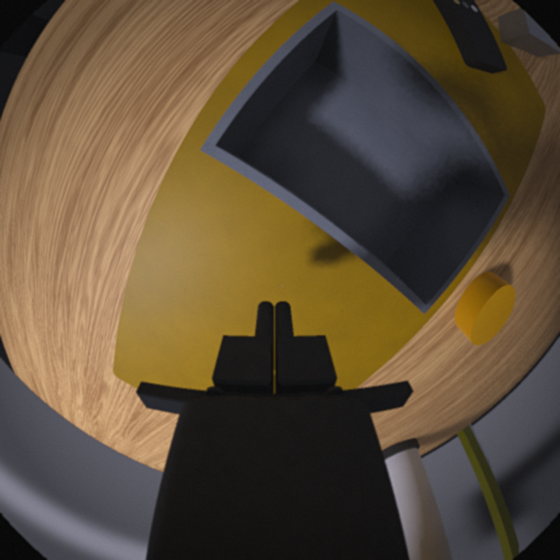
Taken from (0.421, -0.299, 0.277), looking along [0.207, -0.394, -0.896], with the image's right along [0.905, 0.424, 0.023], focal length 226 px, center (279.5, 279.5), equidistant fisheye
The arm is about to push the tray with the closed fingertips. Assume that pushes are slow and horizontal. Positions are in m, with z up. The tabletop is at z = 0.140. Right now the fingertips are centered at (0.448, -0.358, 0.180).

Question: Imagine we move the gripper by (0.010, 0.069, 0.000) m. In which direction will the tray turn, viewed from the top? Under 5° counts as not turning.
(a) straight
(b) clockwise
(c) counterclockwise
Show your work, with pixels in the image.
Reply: The push goes from (274, 310) to (360, 195).
In the image, it goes mostly up.
The center of mass is at (371, 162). Projected to the push's height, it's at (387, 161).
The push's line passes through the center of mass.
Pushing up, through the center of mass, slides it with almost no turn.
Answer: a

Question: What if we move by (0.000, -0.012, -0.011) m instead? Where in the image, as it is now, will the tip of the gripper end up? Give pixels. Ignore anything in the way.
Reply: (265, 315)

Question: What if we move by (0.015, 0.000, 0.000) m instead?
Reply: (299, 319)

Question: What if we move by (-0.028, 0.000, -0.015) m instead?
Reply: (228, 277)

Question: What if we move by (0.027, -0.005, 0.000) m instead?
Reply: (315, 332)
